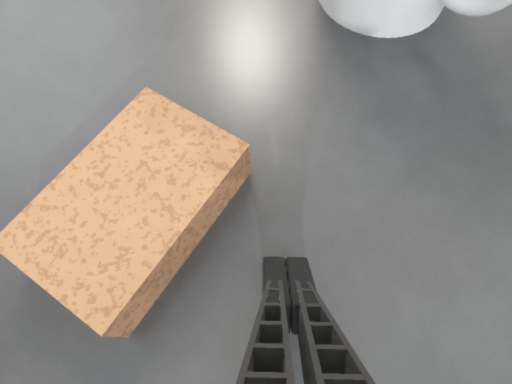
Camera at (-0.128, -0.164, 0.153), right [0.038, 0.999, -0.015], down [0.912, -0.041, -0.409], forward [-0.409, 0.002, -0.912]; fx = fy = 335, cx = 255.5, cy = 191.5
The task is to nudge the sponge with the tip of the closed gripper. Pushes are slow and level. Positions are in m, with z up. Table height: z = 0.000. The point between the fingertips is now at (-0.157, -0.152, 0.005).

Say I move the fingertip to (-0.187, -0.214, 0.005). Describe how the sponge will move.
It slides along with almost no turn.
